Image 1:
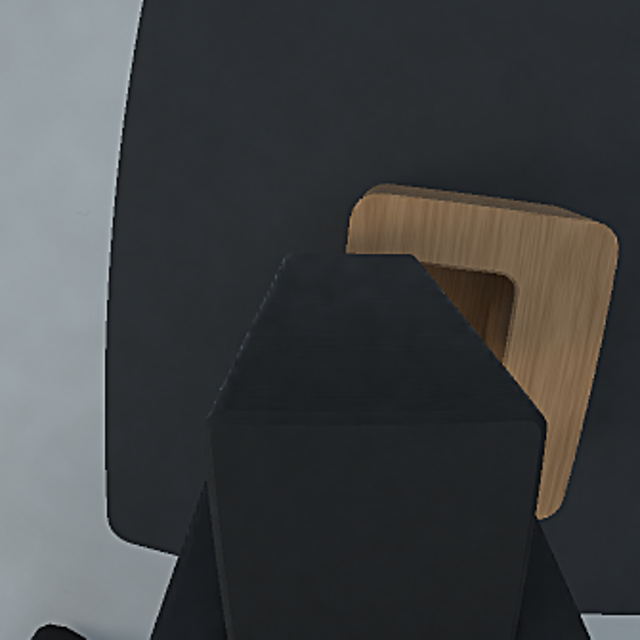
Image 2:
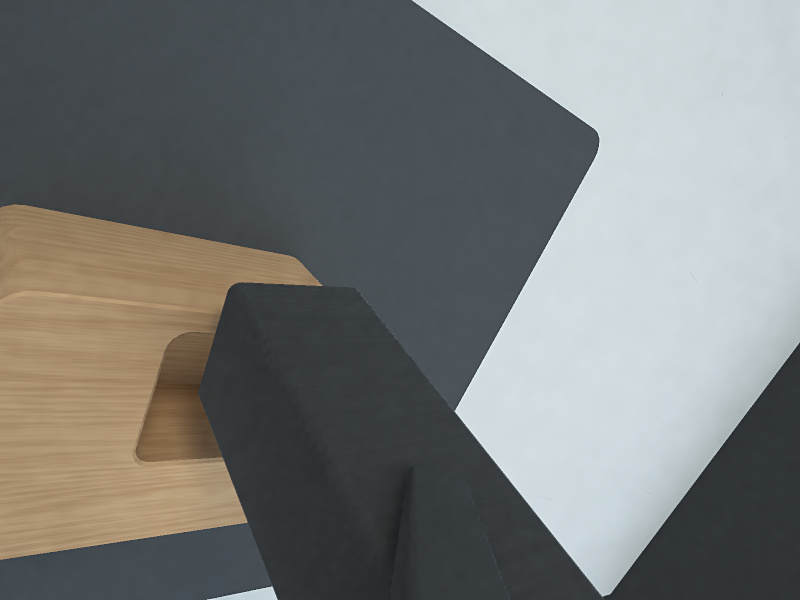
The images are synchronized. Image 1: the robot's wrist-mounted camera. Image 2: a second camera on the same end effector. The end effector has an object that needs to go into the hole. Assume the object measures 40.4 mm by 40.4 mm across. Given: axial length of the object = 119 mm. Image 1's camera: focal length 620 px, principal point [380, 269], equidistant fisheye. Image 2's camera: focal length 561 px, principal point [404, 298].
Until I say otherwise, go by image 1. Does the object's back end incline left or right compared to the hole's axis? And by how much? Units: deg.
right, 6°
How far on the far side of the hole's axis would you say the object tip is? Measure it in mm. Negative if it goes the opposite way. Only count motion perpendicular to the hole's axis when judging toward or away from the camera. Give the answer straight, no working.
-6.4
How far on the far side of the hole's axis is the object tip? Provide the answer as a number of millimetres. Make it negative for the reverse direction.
-6.4
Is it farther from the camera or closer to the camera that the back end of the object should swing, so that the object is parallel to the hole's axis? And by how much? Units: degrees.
farther, 1°
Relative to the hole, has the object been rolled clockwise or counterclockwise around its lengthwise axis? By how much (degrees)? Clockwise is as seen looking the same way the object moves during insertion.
counterclockwise, 6°
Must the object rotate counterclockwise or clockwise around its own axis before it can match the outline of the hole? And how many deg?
clockwise, 6°
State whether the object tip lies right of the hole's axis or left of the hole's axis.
left
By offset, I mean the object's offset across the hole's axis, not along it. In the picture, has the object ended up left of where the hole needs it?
Yes
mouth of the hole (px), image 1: [435, 338]
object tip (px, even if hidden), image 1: [350, 318]
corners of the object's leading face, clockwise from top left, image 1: [286, 256], [414, 257], [410, 377], [288, 377]
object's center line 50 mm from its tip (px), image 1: [355, 375]
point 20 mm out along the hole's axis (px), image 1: [438, 359]
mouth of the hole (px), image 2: [229, 402]
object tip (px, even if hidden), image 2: [279, 339]
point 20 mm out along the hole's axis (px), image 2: [251, 444]
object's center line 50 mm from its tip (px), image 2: [355, 471]
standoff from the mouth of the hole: 6.2 mm
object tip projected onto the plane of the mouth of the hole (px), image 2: [271, 329]
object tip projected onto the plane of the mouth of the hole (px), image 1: [351, 313]
